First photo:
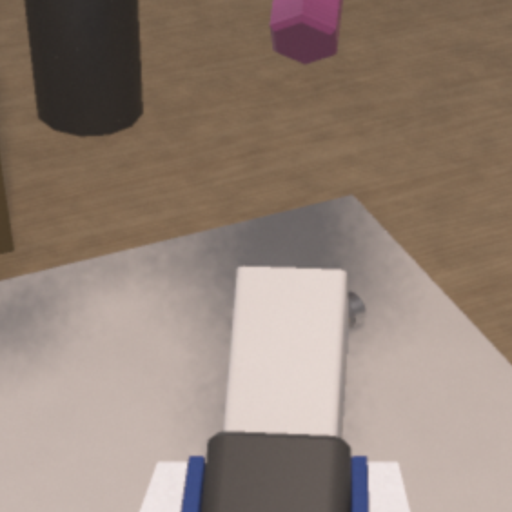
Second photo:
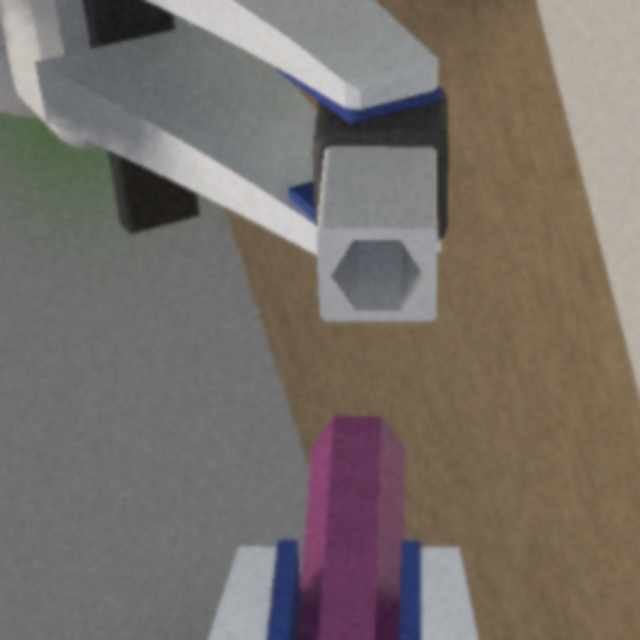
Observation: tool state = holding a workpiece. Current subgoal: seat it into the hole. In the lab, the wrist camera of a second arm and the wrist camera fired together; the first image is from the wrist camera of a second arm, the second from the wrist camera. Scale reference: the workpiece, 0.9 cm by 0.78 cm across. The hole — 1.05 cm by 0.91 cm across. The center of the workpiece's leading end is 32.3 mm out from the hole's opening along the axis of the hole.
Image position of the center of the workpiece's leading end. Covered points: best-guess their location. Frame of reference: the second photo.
[358, 443]

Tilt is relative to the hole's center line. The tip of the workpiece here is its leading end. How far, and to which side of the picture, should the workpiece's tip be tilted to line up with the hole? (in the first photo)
2° to the right

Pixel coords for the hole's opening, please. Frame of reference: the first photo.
[295, 296]

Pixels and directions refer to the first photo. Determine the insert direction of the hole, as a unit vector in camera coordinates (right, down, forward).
[-0.06, 0.96, -0.28]

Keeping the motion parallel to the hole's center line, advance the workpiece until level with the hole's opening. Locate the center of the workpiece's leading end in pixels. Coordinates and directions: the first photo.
[284, 291]

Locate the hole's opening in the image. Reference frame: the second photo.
[377, 275]

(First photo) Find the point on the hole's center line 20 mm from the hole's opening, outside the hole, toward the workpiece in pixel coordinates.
[306, 140]

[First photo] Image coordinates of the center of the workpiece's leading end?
[303, 44]

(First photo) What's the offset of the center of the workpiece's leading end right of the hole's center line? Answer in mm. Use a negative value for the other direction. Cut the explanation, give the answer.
-1.2

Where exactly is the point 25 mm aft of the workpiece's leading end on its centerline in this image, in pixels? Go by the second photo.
[350, 632]

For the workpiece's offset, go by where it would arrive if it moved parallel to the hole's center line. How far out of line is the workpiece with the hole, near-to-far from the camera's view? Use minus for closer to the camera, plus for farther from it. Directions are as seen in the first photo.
-1.0 mm

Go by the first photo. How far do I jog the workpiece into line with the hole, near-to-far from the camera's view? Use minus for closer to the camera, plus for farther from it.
+1.0 mm

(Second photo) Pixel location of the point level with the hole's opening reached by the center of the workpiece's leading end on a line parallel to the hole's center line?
[367, 267]

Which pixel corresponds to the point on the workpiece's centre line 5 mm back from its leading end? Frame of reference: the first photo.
[307, 8]

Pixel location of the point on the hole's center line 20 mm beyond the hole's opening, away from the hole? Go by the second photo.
[373, 379]

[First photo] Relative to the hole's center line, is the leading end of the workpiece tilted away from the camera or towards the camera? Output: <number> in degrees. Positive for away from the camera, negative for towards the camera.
0
